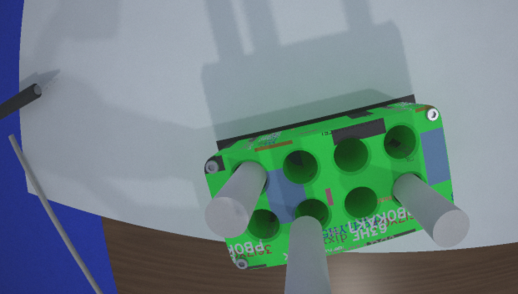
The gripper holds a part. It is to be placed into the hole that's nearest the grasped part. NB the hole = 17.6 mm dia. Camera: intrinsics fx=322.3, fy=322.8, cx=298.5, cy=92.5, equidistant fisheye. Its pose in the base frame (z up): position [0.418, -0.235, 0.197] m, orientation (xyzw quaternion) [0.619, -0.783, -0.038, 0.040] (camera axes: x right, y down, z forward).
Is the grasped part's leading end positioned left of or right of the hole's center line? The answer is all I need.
left
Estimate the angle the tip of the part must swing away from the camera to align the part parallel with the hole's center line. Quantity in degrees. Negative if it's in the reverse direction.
0
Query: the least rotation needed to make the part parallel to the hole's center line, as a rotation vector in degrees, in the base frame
[0, 0, 0]
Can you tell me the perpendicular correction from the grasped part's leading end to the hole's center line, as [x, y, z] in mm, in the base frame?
[3.9, -4.1, -0.4]
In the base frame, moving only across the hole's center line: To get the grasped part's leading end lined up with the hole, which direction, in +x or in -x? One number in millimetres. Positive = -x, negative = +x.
-3.9
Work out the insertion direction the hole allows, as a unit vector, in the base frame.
[-0.11, 0.00, -0.99]
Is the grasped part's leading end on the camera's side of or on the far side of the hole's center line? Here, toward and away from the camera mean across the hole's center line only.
far side
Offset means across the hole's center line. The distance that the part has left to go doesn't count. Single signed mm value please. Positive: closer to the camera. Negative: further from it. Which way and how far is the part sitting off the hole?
-4.6
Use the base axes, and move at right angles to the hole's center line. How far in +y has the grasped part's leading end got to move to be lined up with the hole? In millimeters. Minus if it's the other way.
-4.1
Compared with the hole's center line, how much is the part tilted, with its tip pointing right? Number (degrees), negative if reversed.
0
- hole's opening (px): (311, 215)
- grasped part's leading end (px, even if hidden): (306, 229)
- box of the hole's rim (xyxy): [294, 199, 329, 230]
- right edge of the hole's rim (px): (329, 214)
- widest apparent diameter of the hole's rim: 34 px
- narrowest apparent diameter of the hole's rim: 31 px
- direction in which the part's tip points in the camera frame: [0.01, -0.01, 1.00]
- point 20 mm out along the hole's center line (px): (313, 231)
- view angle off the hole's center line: 22°
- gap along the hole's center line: 7.2 mm
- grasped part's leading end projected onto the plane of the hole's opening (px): (305, 223)
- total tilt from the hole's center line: 0°
